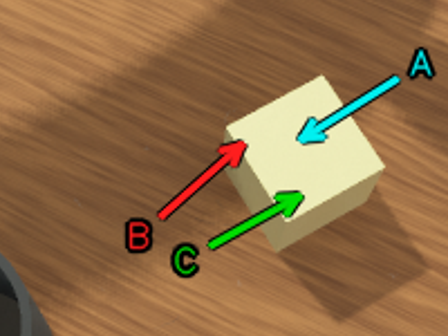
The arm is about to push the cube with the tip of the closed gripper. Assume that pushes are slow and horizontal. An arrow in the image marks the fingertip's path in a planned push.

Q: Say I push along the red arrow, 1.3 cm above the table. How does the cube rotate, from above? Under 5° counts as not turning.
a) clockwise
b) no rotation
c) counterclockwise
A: a
